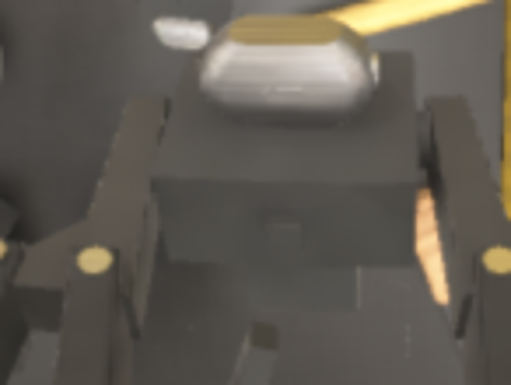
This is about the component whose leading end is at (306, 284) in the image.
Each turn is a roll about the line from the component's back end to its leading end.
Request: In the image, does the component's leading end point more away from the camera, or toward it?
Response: Away

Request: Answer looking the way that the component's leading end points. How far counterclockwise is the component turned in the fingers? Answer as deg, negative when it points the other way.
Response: -5
